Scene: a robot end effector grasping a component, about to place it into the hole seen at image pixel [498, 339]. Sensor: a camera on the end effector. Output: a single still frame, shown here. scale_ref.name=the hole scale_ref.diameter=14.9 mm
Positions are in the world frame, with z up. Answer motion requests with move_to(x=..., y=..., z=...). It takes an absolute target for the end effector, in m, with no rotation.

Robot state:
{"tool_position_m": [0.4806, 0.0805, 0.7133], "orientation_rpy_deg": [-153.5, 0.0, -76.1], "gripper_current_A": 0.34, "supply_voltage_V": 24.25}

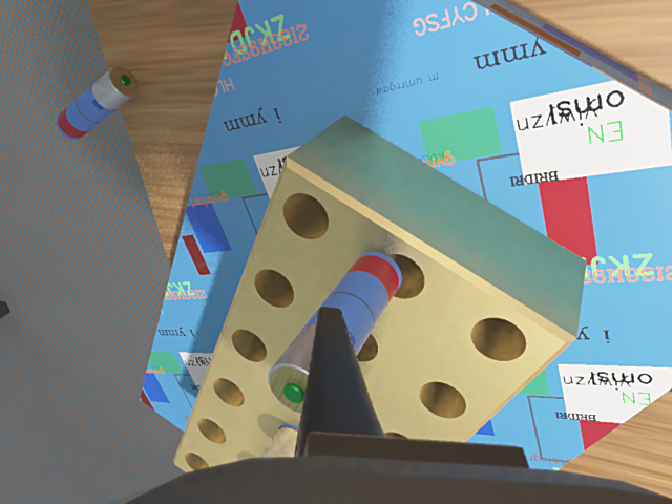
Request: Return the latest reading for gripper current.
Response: 0.34 A
